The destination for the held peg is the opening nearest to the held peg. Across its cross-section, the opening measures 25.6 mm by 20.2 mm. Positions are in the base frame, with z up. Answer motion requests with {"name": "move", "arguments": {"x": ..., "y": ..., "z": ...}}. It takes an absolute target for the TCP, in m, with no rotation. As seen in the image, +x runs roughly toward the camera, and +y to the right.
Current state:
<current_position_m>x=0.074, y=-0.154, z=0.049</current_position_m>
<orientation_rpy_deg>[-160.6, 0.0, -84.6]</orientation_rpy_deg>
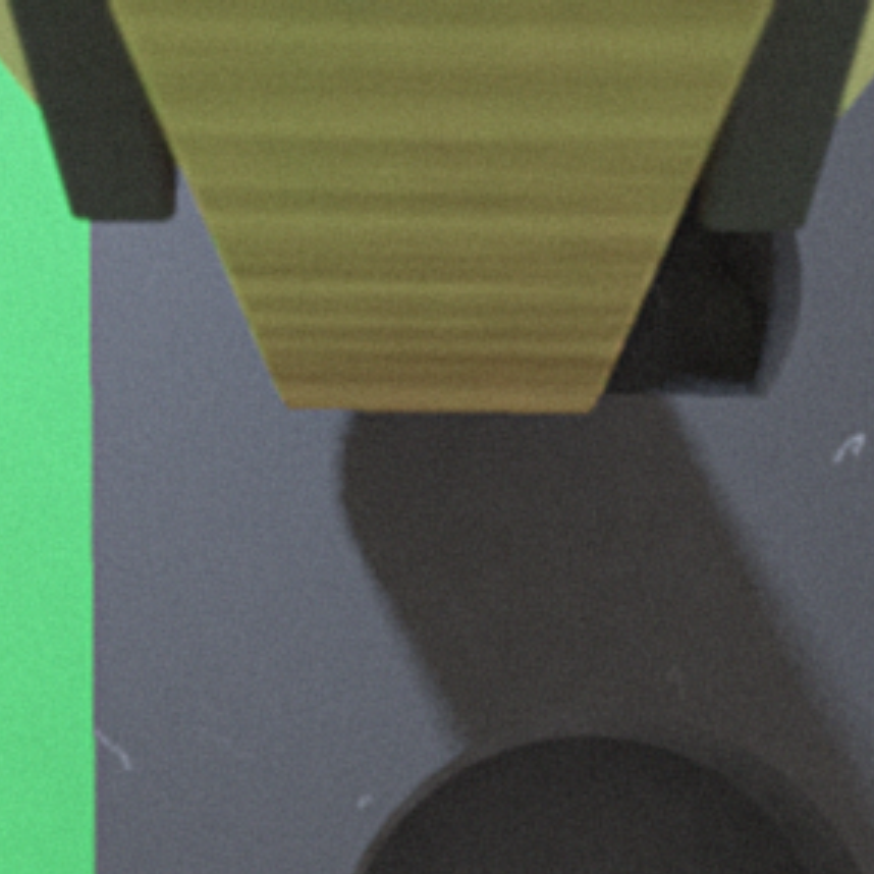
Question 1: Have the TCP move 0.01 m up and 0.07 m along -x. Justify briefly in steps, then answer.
Now at x=0.074, y=-0.154, z=0.049
Move by x=-0.070, y=0.000, z=0.010
x: 0.074 - 0.070 = 0.004
y: -0.154 + 0.000 = -0.154
z: 0.049 + 0.010 = 0.059
Final answer: {"name": "move", "arguments": {"x": 0.004, "y": -0.154, "z": 0.059}}
